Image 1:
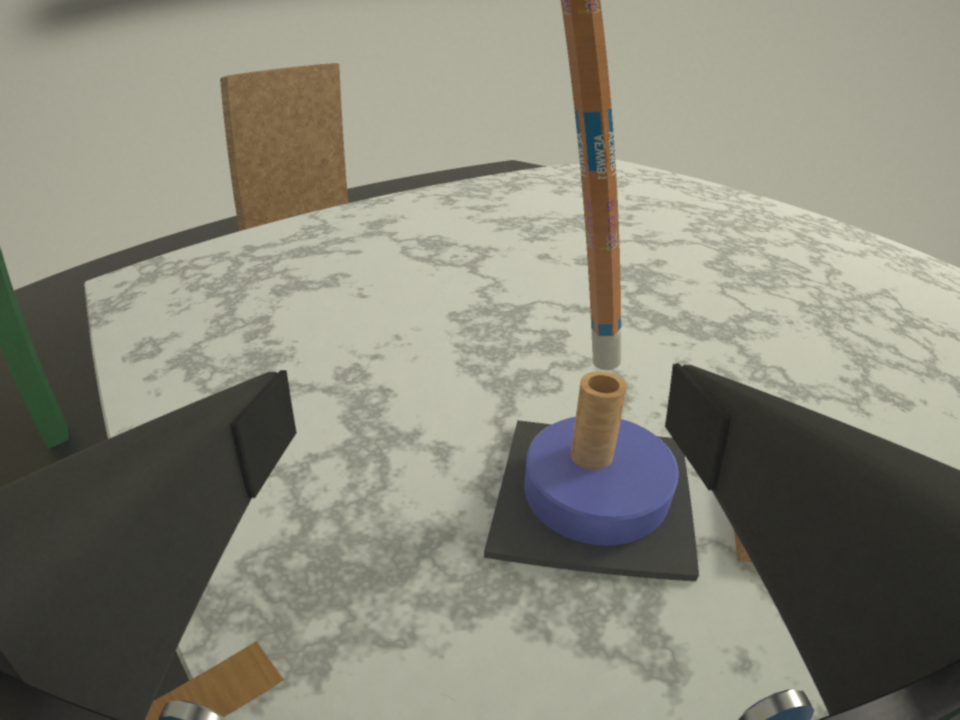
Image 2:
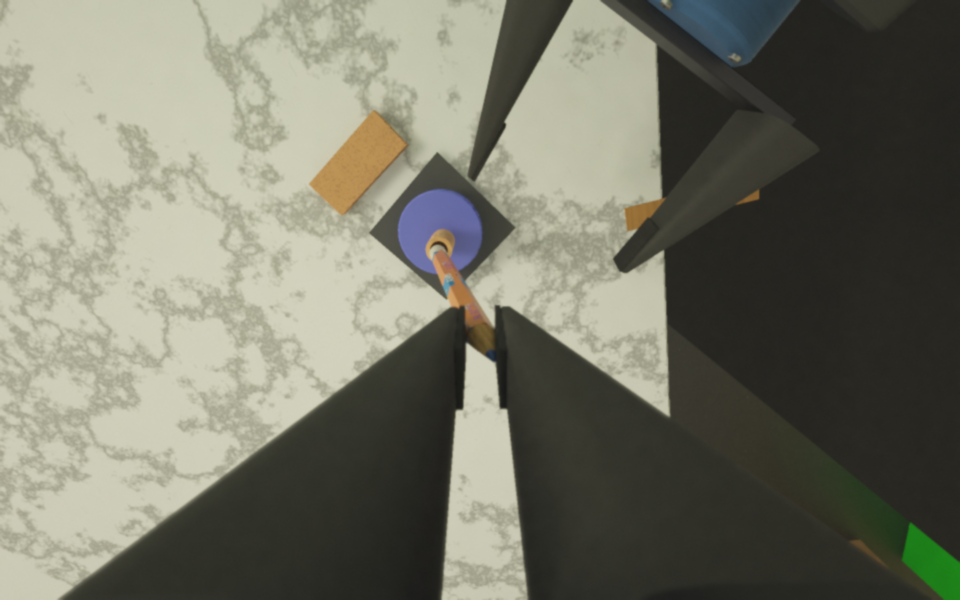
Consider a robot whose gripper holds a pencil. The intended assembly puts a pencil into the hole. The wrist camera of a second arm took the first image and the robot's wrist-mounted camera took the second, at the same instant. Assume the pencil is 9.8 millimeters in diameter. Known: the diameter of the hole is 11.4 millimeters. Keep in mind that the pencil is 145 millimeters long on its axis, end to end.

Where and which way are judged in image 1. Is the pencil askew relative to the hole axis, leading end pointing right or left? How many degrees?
7° right
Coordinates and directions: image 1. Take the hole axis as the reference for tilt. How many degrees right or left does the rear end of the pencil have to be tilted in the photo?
7° right.
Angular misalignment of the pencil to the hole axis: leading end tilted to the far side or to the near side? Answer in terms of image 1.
Far side
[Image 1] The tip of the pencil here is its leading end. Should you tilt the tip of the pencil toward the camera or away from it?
toward
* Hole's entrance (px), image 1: (603, 383)
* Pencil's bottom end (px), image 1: (606, 363)
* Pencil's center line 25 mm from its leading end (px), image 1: (605, 300)
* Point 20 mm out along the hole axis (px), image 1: (611, 333)
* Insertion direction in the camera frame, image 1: [0.00, 0.85, 0.52]
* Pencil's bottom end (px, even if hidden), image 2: (437, 252)
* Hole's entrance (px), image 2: (438, 250)
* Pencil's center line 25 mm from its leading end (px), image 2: (442, 261)
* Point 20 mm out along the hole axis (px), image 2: (435, 256)
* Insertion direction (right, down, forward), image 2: [-0.01, -0.32, 0.95]
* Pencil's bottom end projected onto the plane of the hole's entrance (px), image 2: (438, 250)
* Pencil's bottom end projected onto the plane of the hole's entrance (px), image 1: (603, 384)
